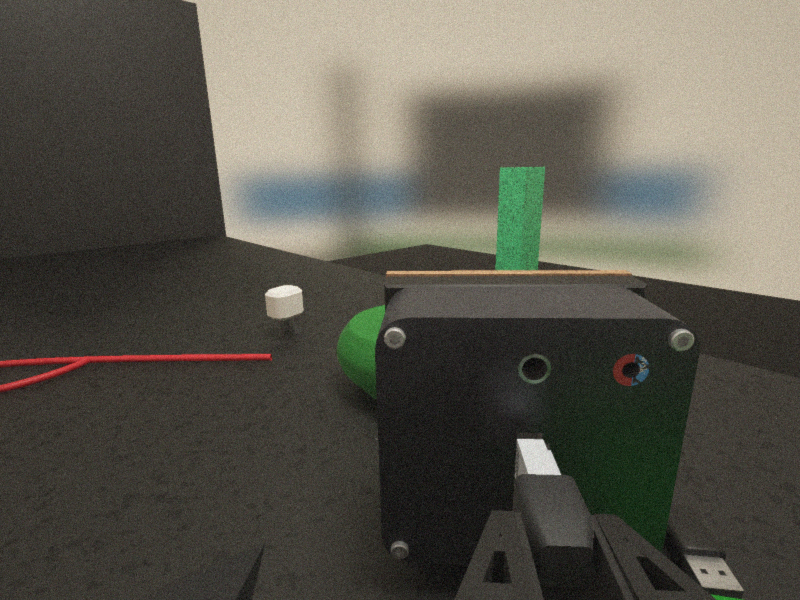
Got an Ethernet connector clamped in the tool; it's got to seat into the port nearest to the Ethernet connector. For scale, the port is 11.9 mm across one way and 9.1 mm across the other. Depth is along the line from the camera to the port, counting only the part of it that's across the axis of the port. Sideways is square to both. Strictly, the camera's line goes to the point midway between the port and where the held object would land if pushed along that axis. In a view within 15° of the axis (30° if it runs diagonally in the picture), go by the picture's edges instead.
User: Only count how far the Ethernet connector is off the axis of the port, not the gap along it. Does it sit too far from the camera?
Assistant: No.

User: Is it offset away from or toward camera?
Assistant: Toward
